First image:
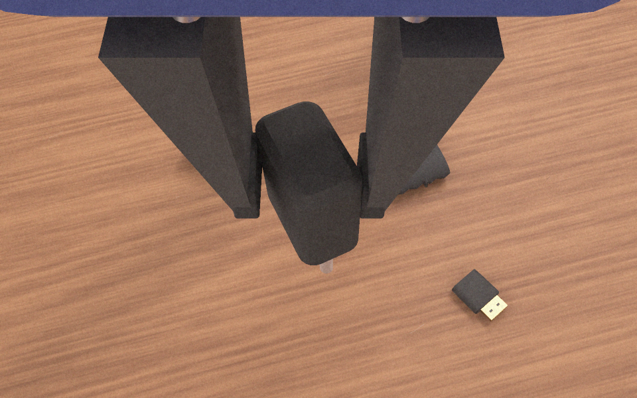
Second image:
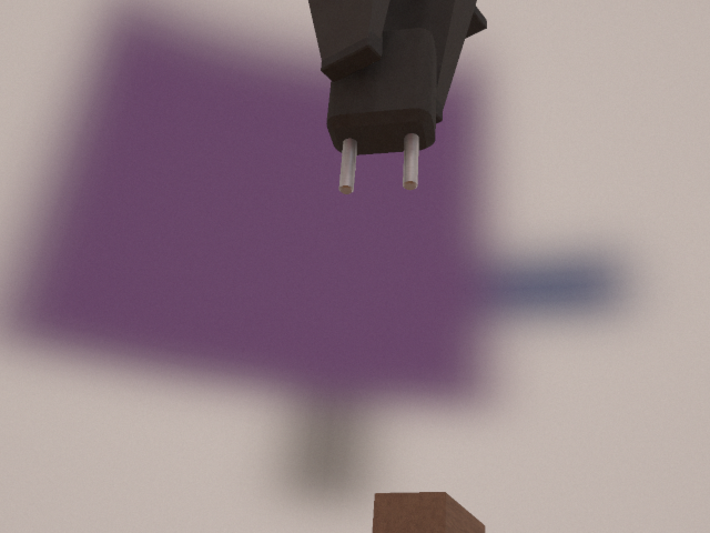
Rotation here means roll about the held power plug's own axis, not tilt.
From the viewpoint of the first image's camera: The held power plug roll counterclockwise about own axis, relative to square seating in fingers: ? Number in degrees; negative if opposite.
25
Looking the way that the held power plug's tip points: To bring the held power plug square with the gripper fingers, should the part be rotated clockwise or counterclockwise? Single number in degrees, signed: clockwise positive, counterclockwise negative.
25
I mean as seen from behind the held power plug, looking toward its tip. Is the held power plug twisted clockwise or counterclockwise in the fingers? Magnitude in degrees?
counterclockwise, 25°
